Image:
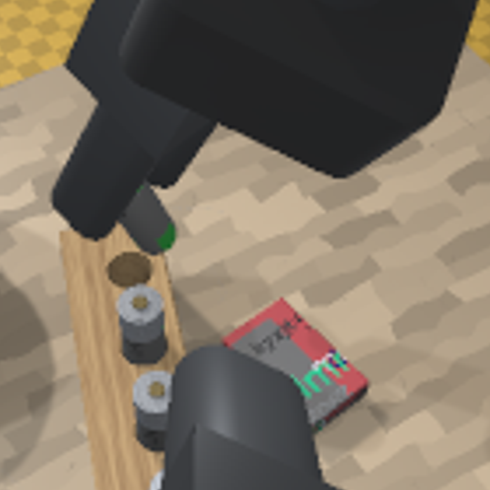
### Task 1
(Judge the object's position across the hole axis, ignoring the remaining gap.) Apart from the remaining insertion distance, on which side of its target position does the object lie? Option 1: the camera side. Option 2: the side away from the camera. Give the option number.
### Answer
1
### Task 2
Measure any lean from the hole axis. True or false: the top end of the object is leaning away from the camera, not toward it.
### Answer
False
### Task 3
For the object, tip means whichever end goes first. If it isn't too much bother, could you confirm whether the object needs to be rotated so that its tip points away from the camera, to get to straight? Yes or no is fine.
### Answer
No
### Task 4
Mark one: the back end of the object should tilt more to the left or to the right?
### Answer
right
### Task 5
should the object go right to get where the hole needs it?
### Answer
no
